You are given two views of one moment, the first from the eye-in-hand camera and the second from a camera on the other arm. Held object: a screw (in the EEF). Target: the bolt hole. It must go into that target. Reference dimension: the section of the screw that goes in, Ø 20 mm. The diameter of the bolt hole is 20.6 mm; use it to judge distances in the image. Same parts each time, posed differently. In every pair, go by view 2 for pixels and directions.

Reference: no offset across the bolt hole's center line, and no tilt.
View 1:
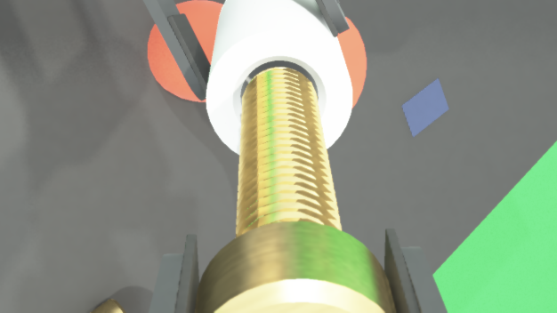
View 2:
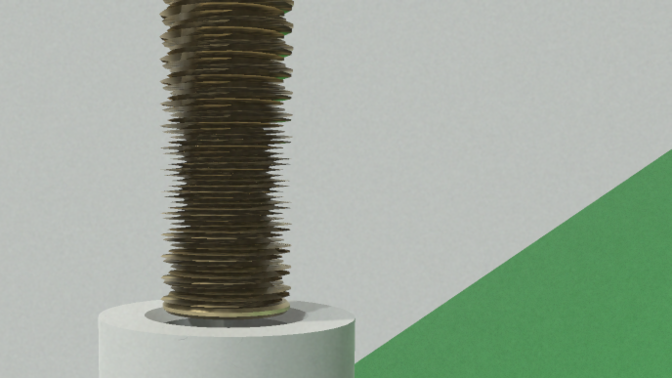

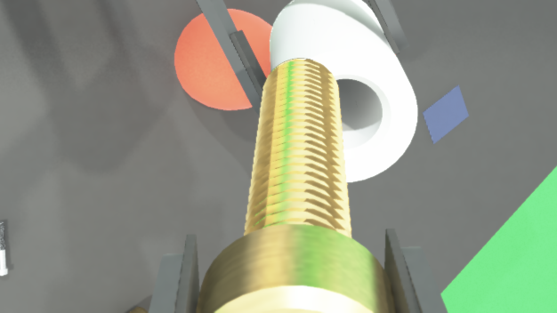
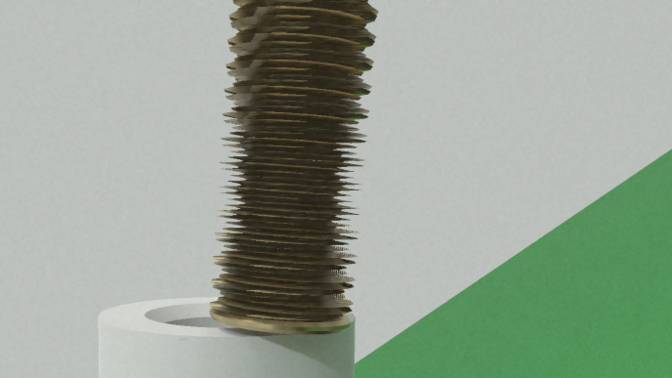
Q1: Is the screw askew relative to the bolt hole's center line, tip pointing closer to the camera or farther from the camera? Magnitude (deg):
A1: 0°
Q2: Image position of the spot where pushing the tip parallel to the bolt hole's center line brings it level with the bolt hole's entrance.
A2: x=279, y=328

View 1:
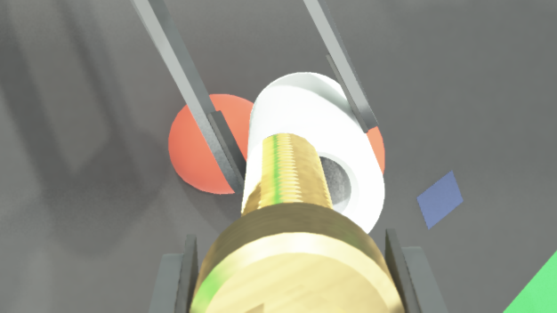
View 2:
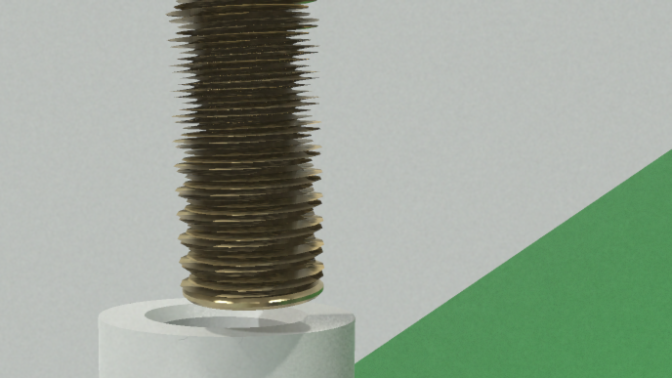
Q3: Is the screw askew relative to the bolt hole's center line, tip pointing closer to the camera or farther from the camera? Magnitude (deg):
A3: Farther, 6°
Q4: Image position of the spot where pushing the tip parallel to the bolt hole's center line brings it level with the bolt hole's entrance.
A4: x=252, y=327

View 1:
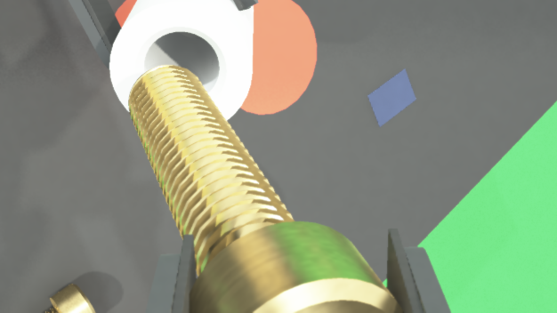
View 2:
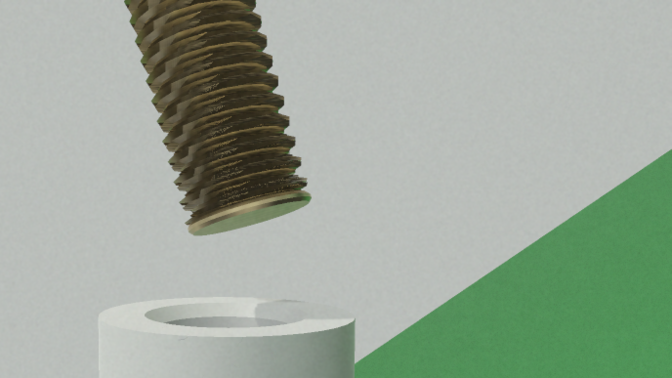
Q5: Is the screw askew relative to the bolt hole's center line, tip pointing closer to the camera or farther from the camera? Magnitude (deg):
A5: Closer, 9°
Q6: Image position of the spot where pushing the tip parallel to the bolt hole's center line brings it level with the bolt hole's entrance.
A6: x=250, y=312

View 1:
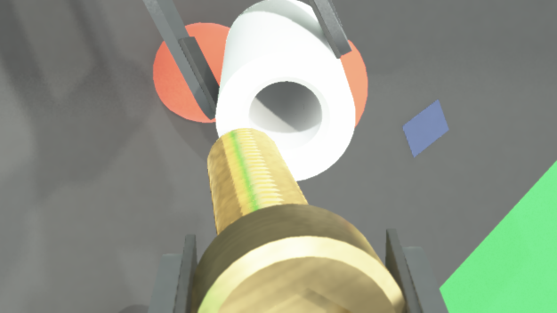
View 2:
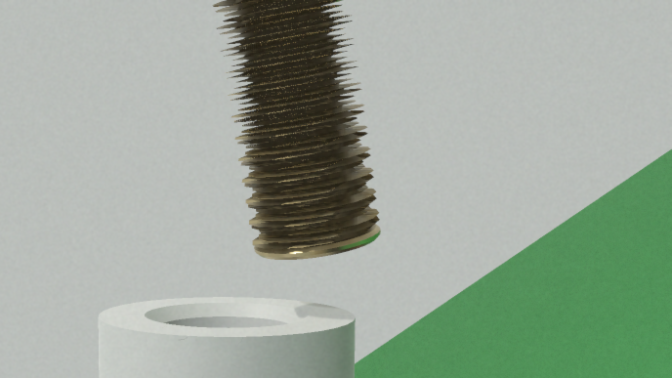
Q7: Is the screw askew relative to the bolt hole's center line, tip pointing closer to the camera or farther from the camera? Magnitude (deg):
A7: Farther, 8°
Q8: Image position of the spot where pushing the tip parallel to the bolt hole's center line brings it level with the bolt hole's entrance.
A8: x=316, y=312
